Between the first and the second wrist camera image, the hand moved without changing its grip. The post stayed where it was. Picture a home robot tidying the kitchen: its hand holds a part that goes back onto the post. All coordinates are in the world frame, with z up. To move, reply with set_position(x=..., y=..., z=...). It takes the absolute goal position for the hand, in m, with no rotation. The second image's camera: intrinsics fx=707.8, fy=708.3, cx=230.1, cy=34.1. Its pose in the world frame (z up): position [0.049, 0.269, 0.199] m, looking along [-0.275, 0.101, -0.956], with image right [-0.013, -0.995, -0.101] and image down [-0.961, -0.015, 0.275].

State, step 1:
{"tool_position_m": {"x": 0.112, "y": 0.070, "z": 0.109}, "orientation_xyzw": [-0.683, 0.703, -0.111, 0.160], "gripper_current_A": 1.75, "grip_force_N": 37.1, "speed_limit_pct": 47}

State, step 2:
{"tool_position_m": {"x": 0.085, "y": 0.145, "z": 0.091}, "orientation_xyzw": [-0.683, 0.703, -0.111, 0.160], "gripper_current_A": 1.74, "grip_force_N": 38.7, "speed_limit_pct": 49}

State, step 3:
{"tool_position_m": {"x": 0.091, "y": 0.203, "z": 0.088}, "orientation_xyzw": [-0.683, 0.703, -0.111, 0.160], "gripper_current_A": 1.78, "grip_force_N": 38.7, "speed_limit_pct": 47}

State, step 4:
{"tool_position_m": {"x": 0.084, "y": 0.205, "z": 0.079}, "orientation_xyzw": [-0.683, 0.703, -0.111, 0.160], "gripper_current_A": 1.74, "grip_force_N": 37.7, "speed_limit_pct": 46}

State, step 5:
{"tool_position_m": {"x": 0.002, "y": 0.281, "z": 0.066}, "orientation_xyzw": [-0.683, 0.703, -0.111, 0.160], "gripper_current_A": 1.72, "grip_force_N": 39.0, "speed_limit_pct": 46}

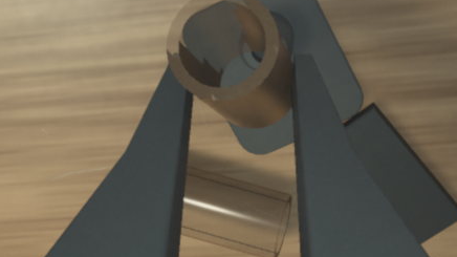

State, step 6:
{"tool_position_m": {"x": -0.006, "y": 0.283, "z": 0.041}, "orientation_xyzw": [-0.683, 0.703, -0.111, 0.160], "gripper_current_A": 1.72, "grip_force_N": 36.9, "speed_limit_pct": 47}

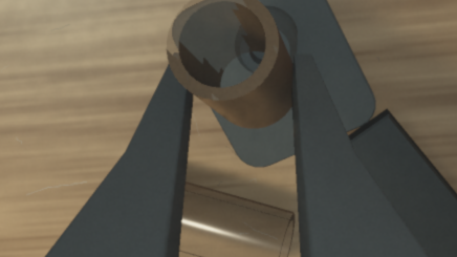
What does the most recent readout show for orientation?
[-0.683, 0.703, -0.111, 0.160]

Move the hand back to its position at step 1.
set_position(x=0.112, y=0.070, z=0.109)

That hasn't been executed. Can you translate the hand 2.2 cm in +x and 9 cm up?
set_position(x=0.016, y=0.283, z=0.131)
